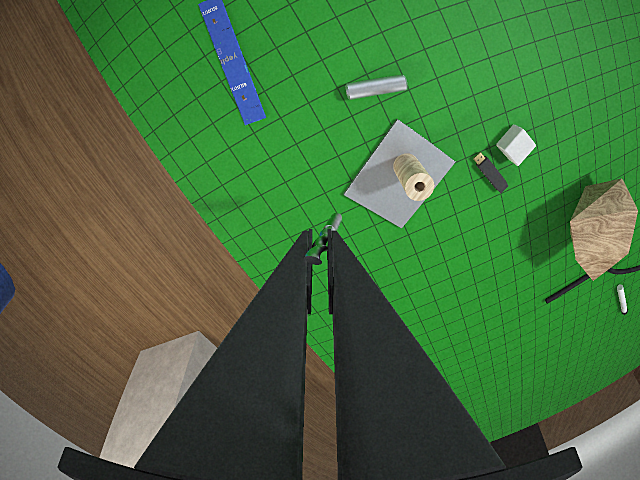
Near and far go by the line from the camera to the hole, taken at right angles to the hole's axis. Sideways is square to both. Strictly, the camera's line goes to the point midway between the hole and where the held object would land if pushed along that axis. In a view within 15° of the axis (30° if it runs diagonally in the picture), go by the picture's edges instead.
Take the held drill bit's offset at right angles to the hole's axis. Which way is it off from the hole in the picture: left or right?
Left
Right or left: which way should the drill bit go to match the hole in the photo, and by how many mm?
Right, 51 mm
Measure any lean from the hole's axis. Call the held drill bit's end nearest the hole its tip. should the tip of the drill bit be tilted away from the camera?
no
